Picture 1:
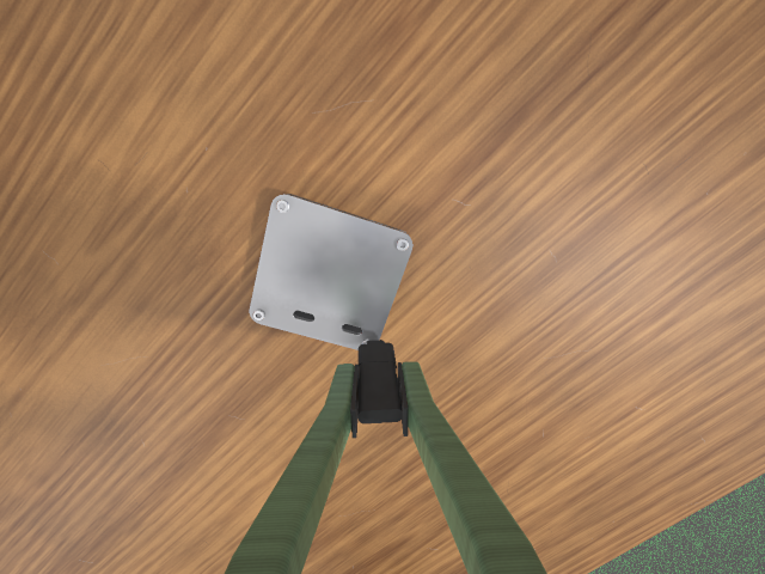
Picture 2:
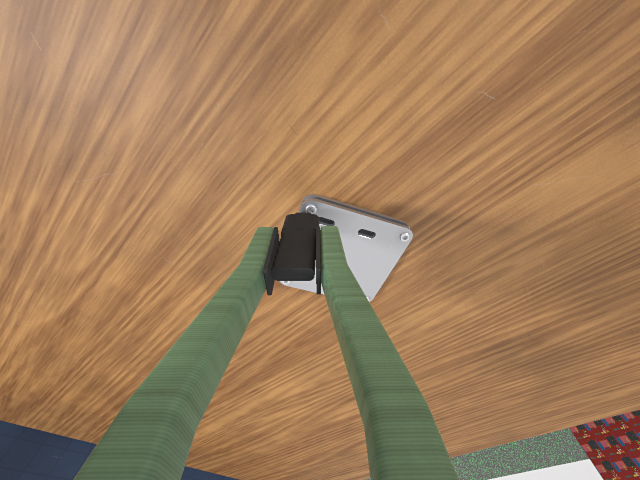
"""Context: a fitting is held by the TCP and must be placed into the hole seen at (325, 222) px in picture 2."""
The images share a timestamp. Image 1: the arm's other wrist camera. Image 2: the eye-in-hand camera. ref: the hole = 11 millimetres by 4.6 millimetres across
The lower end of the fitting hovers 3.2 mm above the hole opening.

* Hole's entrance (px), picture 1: [352, 329]
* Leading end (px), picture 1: [375, 342]
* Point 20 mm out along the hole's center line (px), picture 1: [349, 349]
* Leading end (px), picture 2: [303, 215]
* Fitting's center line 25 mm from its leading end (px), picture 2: [299, 238]
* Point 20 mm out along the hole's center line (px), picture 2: [326, 242]
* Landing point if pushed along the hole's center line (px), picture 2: [303, 212]
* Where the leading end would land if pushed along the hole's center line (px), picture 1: [375, 339]
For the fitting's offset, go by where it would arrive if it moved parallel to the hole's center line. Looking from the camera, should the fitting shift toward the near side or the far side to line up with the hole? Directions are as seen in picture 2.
Far side
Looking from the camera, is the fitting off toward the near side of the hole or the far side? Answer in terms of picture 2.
Near side
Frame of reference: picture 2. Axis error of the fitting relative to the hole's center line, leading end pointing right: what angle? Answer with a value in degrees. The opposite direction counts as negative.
1
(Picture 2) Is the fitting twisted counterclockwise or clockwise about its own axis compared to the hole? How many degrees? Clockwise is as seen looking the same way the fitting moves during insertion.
19° counterclockwise
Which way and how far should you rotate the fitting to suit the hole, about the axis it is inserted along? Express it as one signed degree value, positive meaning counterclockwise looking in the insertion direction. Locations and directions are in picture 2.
-19°
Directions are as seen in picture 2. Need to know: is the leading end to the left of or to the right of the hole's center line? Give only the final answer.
Left
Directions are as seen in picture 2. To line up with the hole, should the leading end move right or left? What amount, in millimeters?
12.7 mm right
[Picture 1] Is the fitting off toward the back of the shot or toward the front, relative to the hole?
Toward the back
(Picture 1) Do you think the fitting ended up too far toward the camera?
No
